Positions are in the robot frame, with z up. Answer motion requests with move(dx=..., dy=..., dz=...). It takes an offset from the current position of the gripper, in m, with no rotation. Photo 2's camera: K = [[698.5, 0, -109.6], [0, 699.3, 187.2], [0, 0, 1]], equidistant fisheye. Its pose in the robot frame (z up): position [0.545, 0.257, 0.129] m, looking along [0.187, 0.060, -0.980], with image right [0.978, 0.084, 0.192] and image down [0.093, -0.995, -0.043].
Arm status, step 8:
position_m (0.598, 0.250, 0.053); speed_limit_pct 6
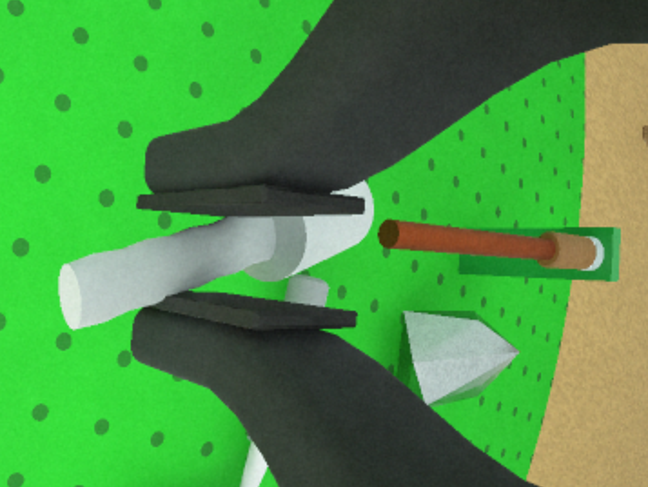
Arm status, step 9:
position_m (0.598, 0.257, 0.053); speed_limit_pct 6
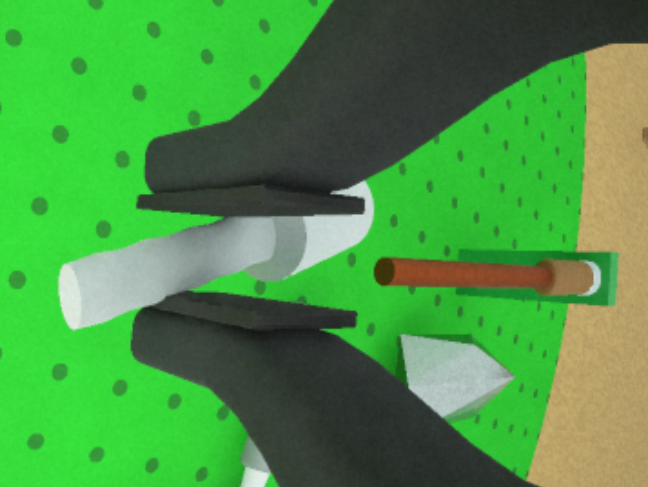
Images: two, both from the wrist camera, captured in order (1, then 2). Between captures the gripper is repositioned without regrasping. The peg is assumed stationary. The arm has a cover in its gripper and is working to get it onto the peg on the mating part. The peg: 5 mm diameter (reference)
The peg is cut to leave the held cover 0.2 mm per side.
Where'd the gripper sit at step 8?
(0.598, 0.250, 0.053)

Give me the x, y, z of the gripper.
(0.598, 0.257, 0.053)

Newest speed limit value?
6%
